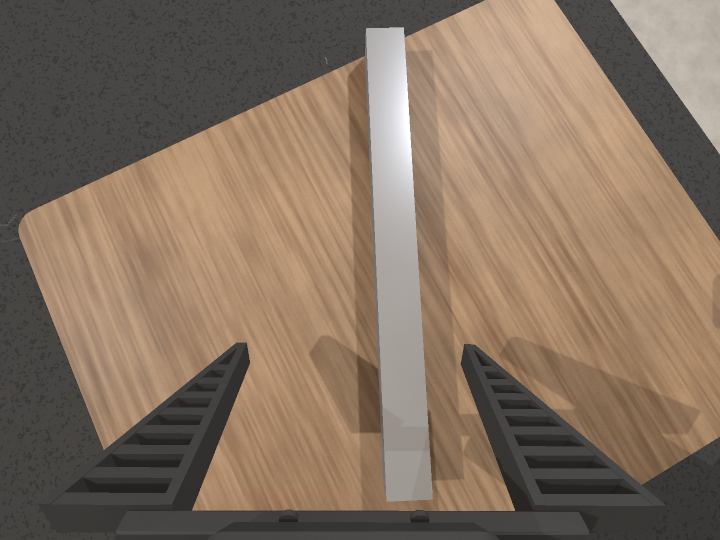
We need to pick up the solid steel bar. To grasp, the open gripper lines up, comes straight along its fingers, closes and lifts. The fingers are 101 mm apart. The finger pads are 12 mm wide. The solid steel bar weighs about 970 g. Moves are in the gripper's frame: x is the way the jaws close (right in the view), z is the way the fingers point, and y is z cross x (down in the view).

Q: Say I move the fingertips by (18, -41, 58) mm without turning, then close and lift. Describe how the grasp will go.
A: It's held firmly, and lifts cleanly.
